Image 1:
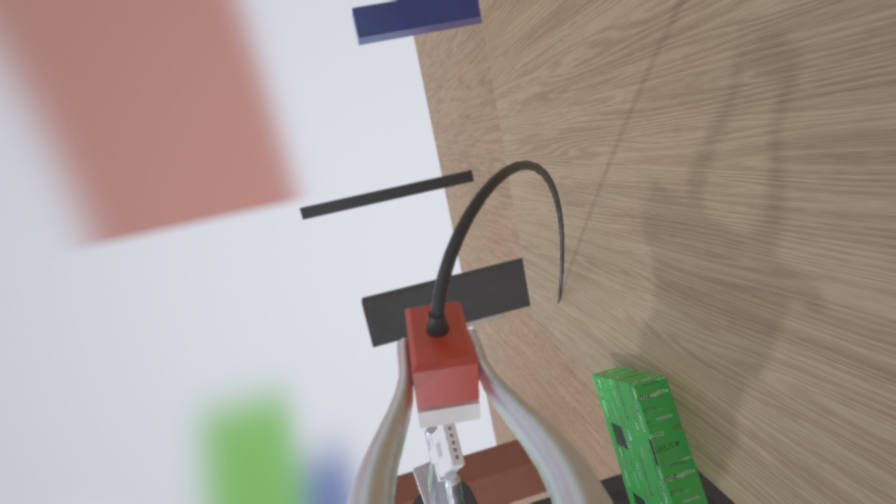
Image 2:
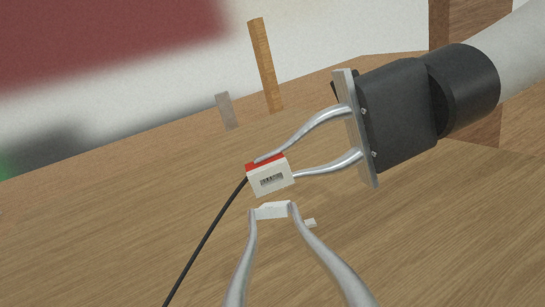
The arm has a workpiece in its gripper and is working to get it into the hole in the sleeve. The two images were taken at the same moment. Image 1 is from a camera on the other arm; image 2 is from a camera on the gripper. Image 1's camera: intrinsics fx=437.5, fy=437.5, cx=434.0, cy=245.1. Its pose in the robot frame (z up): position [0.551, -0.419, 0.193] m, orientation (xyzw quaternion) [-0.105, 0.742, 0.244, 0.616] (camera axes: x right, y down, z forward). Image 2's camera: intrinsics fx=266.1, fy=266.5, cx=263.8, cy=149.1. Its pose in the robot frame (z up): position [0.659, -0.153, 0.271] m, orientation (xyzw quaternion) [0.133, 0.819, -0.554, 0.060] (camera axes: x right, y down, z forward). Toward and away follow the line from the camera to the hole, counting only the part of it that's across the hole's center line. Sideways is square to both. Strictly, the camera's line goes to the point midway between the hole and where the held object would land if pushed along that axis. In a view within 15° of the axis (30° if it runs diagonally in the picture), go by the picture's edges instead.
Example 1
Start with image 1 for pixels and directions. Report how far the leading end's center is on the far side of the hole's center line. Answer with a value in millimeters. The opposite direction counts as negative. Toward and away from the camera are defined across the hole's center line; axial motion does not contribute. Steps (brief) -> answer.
Image 1: leading end at (453, 442), hole at (443, 387)
Image 2: leading end at (277, 205), hole at (271, 179)
Let g be the gap along the axis, d the offset away from image 1's camera, and s the offset to the right in image 1
s ≈ 1.6 mm
In image 1 it looks 19.0 mm out along the axis: 0.68 g - 0.73 d + 0.01 s = 19.0
In image 2 it looks -2.3 mm across the axis (right is positive): -1.0 d + 0.07 s = -2.3
Solving: g = 30.5 mm, d = 2.4 mm
Answer: 2.4

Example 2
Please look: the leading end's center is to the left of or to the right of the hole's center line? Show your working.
Leading end at (453, 442), hole at (443, 387)
Gap along the axis ≈ 30.4 mm
Pushed straight in, it lands at (447, 381)
Its miss has a component of 4.9 px right
Scale that way ≈ 3.08 px/mm
Offset = 4.9 / 3.08 = 1.6 mm
Answer: Right

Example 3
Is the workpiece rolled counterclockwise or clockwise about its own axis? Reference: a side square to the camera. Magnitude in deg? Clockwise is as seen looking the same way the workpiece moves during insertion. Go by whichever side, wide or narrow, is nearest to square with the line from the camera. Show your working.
Across its leading end, its midline runs from (448, 421) to (459, 465)
Square to the camera, that would run from (439, 425) to (468, 460)
So it's rolled about 32° counterclockwise
Answer: Counterclockwise, 32 degrees

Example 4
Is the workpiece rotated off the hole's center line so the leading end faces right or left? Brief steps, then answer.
Leading end at (453, 442)
10 mm back along its center line: (444, 452)
If it were straight, that would be at (455, 460)
The difference has a component of 10.2 px left
At about 2.67 px/mm, that's 10.2 / 2.67 = 3.8 mm
Its tail end leans asin(3.8 / 10) = 22° that way, so its leading end points right
Answer: Right

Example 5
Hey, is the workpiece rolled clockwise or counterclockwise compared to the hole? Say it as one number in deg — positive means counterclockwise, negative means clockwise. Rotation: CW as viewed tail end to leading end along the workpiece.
-8

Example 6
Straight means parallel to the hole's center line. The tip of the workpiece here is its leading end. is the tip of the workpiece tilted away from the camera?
no

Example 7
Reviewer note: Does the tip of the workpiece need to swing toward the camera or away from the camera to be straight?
The tip needs to swing 18° away from the camera.
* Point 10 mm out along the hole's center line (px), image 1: (445, 409)
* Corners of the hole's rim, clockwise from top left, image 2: (259, 180), (281, 171), (284, 178), (262, 187)
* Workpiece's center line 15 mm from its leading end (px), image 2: (270, 213)
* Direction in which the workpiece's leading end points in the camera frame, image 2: [0.30, -0.06, 0.95]
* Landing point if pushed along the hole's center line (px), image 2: (269, 183)

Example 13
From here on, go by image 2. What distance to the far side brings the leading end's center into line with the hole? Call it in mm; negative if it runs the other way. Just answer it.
-1.8

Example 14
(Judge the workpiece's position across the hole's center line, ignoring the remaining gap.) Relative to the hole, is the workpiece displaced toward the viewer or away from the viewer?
Away from the viewer
